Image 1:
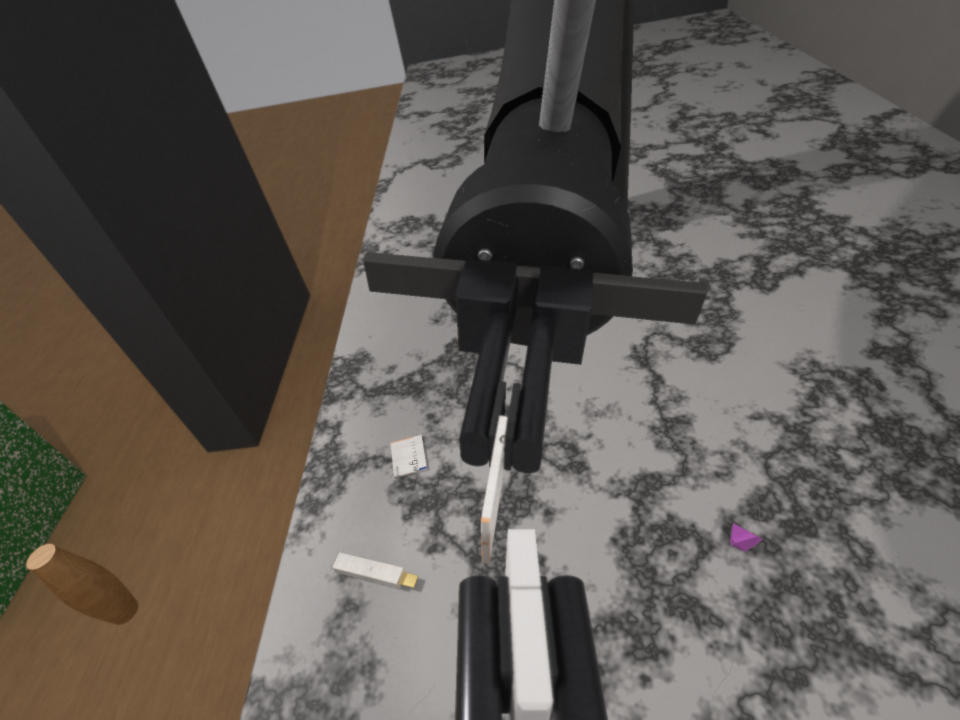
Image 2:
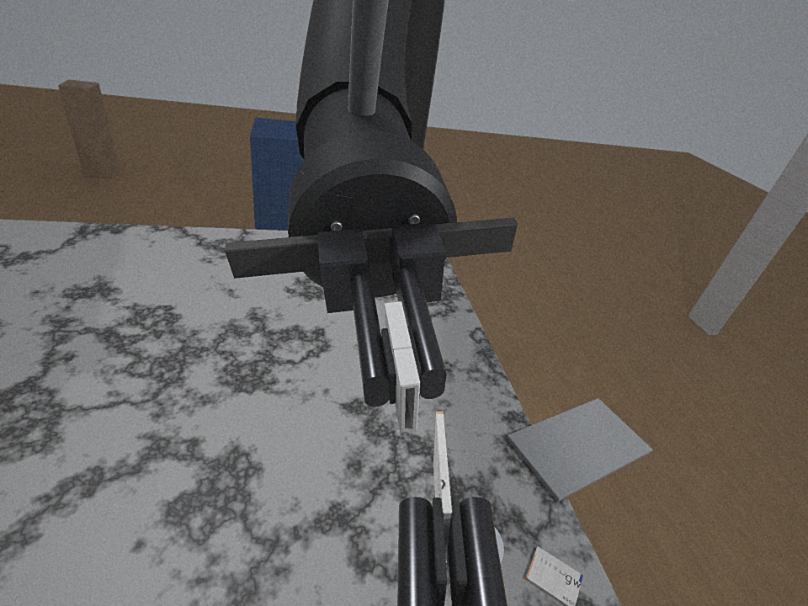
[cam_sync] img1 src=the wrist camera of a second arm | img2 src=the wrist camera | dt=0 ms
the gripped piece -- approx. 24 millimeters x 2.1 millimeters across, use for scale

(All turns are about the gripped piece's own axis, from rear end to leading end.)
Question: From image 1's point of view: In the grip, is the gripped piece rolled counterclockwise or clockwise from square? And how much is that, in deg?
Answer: 0.0°

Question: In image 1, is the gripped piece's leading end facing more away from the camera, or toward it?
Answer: Toward
